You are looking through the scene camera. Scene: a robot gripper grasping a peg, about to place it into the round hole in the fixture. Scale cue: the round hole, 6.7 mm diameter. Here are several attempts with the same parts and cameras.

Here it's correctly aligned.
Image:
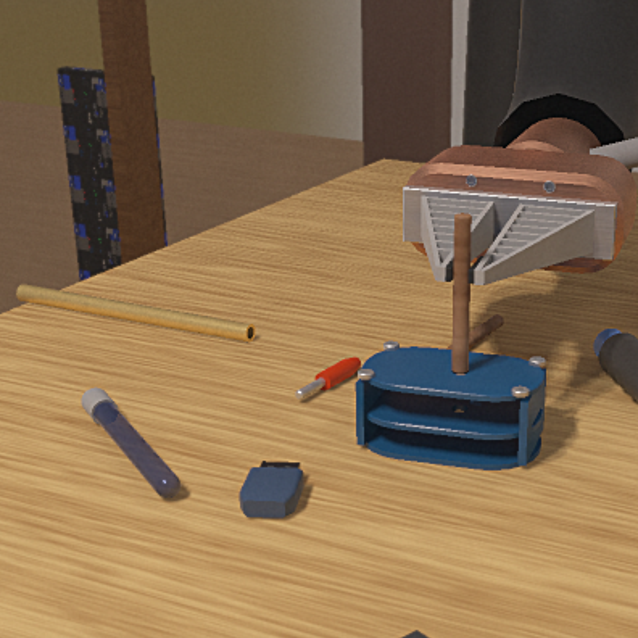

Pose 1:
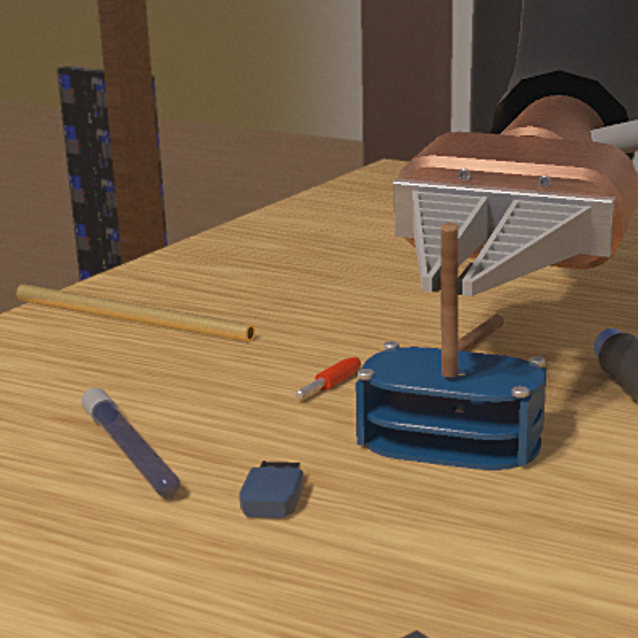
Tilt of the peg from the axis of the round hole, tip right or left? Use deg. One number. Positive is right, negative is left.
1

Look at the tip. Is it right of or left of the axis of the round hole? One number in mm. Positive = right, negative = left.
-4

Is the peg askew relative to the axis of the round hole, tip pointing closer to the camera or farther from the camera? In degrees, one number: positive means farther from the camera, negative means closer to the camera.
11
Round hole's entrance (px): (460, 371)

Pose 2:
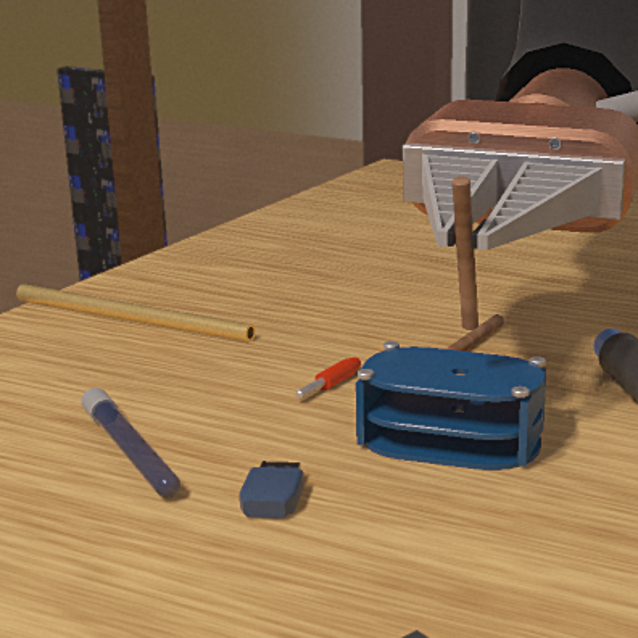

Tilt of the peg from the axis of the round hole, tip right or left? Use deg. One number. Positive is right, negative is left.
4

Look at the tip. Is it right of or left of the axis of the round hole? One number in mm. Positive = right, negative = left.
4

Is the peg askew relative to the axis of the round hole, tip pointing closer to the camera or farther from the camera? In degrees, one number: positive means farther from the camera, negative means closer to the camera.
14
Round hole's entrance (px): (460, 371)
